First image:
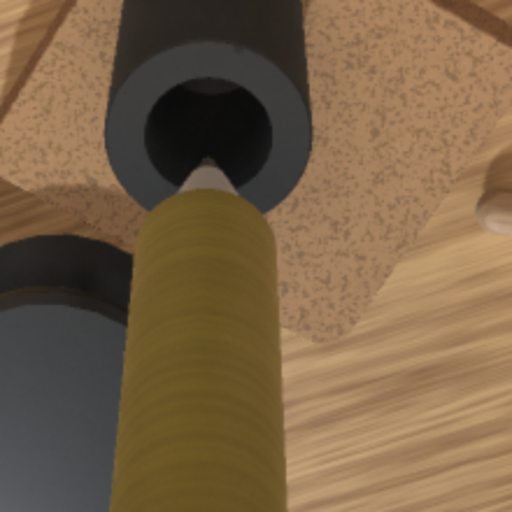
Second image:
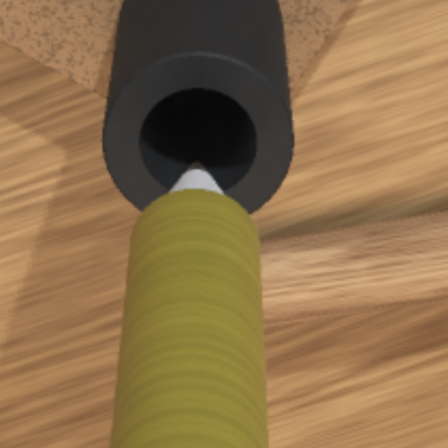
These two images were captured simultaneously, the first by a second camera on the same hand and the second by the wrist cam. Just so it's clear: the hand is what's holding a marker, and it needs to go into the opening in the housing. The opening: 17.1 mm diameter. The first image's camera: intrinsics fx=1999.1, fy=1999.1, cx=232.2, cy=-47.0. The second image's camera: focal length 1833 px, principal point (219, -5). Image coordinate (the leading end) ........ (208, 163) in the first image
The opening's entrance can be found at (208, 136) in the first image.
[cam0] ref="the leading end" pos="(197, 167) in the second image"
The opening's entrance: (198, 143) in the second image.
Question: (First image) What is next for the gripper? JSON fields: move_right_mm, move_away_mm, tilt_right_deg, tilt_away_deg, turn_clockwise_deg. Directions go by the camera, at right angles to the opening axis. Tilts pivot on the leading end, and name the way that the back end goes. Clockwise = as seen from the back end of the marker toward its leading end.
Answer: {"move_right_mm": -0.1, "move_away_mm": 0.0, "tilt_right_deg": 0, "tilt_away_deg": 0, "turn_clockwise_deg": 0}
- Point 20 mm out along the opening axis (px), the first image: (206, 204)
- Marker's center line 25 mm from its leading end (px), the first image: (205, 255)
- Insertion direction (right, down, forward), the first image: [0.00, -0.33, 0.94]
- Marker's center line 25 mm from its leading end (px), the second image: (194, 250)
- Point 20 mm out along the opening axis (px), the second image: (196, 204)
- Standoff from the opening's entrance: 0.0082 m
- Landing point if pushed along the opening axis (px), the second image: (197, 143)
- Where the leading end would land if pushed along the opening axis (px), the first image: (209, 136)
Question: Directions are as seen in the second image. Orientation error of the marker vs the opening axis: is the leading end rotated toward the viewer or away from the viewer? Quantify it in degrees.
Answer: 0°
